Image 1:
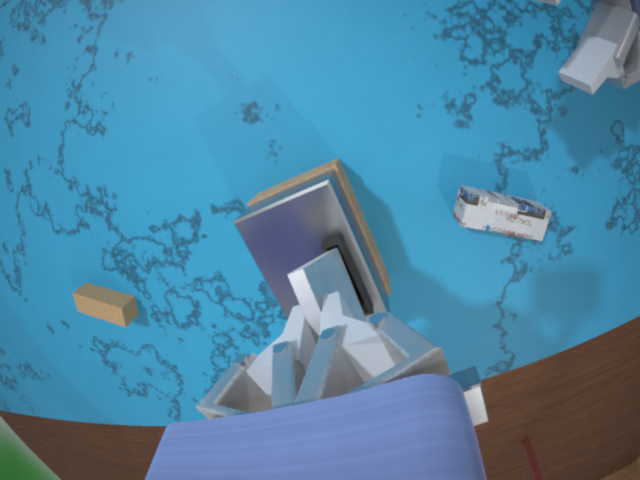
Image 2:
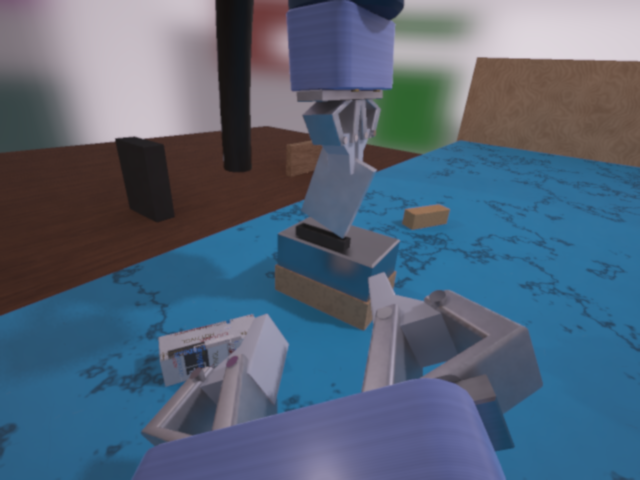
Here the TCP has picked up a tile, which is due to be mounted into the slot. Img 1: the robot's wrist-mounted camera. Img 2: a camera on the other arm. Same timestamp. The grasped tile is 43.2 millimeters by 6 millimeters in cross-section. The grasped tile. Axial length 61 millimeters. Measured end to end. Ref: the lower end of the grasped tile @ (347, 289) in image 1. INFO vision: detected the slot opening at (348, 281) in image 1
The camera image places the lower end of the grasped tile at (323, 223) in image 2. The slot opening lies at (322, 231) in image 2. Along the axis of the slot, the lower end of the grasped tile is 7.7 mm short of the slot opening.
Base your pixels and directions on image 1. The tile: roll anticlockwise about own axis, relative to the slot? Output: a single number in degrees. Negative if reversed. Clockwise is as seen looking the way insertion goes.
1.3

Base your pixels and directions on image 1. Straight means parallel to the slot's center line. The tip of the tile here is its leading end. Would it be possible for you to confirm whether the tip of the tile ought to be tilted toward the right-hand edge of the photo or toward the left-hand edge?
It ought to be tilted toward the left-hand edge.

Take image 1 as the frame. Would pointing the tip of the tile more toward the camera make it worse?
No

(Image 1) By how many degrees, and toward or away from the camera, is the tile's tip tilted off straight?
16.2 degrees, away from the camera.
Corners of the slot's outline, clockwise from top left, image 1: (326, 248), (337, 244), (368, 311), (357, 315)
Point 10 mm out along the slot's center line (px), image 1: (347, 291)
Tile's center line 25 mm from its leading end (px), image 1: (338, 302)
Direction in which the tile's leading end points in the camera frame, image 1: [0.24, -0.09, 0.97]
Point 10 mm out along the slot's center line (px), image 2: (323, 220)
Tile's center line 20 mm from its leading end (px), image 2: (331, 203)
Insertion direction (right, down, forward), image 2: [-0.06, 0.89, 0.45]
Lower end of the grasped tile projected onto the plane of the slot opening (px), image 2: (322, 231)
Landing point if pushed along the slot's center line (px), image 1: (348, 281)
